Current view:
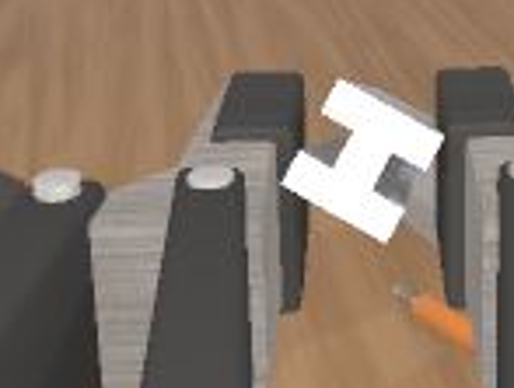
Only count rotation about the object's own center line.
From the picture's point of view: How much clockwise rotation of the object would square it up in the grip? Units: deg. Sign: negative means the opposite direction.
-30

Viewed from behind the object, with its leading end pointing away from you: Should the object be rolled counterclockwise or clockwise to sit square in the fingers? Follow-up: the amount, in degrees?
30° counterclockwise

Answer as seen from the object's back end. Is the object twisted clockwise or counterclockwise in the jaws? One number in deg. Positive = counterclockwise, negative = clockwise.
-30

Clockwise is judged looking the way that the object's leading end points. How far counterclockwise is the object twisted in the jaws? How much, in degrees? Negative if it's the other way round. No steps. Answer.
-30
